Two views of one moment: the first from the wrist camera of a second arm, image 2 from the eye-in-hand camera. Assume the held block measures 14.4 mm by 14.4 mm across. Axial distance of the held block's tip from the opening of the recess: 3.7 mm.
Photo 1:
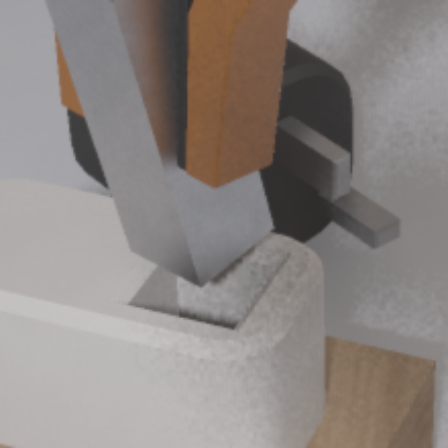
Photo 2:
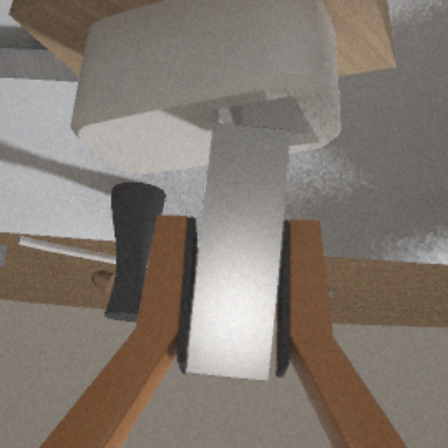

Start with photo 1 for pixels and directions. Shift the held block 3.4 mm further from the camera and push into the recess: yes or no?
No. That move goes the wrong way. Tilt the held block's back end 10 degrees to the right and 4 degrees further from the camera, pivoting on its tip. Roll it 23 degrees anticlockwise, as seen from its back end. Shift the held block 3.4 mm nearer to the camera. Then slide it straight in.

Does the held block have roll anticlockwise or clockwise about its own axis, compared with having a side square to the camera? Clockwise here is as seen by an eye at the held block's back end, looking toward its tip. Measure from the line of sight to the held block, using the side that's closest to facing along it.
Anticlockwise
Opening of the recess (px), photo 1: (201, 276)
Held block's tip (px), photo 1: (202, 240)
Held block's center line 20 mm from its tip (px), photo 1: (167, 124)
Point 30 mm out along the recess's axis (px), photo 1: (188, 85)
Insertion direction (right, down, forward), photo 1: [-0.02, 0.72, 0.69]
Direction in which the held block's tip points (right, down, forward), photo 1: [0.15, 0.65, 0.75]
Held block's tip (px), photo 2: (251, 137)
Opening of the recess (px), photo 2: (262, 127)
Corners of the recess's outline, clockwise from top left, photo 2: (210, 115), (287, 101), (310, 139), (240, 149)
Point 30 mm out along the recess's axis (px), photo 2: (259, 270)
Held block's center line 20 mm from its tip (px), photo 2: (241, 237)
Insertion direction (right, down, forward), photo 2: [0.05, -0.94, 0.34]
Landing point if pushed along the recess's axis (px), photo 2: (251, 120)
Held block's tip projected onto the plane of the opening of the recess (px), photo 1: (203, 262)

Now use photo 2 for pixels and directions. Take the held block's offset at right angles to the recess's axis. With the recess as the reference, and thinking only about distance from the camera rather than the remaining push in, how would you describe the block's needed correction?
Further from the camera

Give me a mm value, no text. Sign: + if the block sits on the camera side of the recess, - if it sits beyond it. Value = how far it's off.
2.6
